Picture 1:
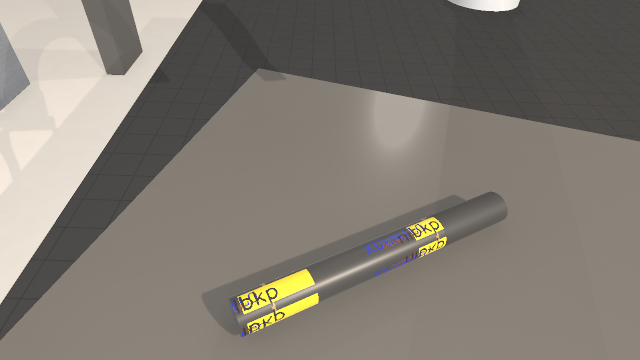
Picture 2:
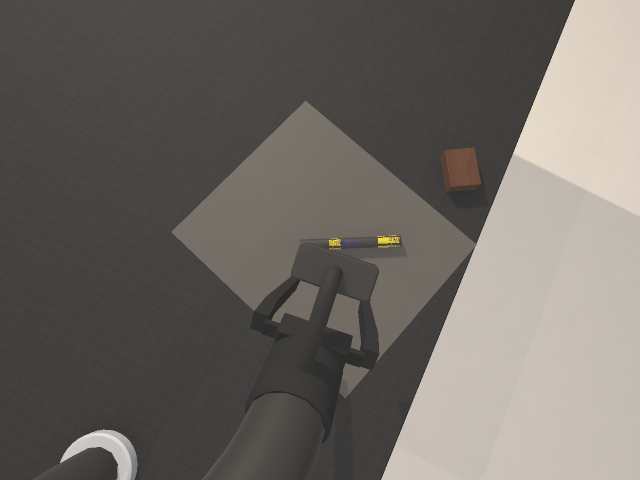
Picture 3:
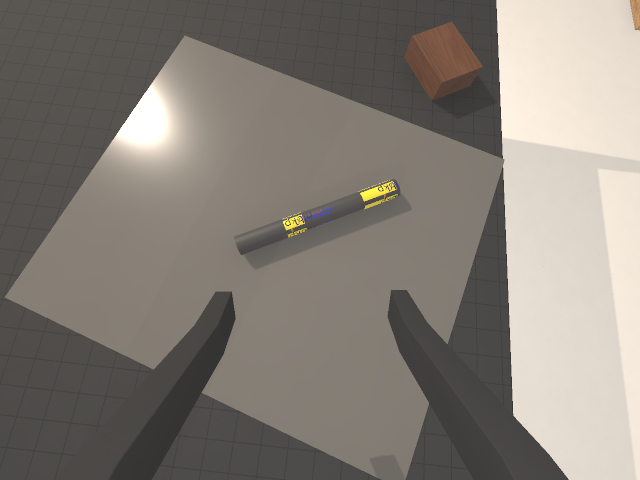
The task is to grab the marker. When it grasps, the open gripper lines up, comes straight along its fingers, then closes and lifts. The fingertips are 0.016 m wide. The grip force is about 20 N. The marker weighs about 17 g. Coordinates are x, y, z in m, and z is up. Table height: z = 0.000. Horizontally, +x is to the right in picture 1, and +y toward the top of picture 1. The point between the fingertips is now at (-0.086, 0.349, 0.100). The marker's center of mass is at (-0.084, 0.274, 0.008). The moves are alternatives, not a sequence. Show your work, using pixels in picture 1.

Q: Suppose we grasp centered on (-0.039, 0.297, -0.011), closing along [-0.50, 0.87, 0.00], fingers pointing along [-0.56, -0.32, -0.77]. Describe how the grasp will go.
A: Open fingertips: (412, 200) and (511, 296)
Their height above the table: -0.011 m
Way in: a finger hits the table at (560, 278).
Answer: A finger hits the table on the way in.

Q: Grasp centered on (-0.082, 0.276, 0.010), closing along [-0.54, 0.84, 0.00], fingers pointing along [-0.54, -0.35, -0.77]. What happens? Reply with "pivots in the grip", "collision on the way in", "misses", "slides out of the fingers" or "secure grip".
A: Open fingertips: (340, 198) and (445, 310)
Their height above the table: 0.010 m
Way in: clear.
The fingers overlap it by 0.015 m from their tips.
Width at the pads: 0.015 m
Once gripped, the pads press on it about 5° from head-on.
Weight: about 17 g
Center of mass: (383, 253)
The pads can hold that.
Answer: secure grip

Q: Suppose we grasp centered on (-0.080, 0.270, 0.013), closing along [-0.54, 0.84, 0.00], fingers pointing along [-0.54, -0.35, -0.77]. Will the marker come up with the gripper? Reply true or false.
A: Open fingertips: (346, 203) and (456, 320)
Their height above the table: 0.013 m
Way in: clear.
The fingers overlap it by 0.011 m from their tips.
Width at the pads: 0.015 m
Once gripped, the pads press on it about 10° from head-on.
Weight: about 17 g
Center of mass: (383, 253)
The pads can hold that.
Answer: true

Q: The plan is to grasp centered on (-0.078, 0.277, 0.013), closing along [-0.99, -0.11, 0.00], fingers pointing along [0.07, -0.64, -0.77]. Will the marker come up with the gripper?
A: Open fingertips: (317, 248) and (474, 237)
Their height above the table: 0.013 m
Way in: a finger hits the marker at (465, 213).
Answer: No.

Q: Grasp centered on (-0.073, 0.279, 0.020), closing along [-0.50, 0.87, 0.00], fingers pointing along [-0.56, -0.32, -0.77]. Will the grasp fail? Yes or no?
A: Open fingertips: (363, 180) and (471, 294)
Their height above the table: 0.020 m
Way in: clear.
The fingers overlap it by 0.002 m from their tips.
They meet a corner or a slope.
That's too steep for friction to hold.
Answer: Yes
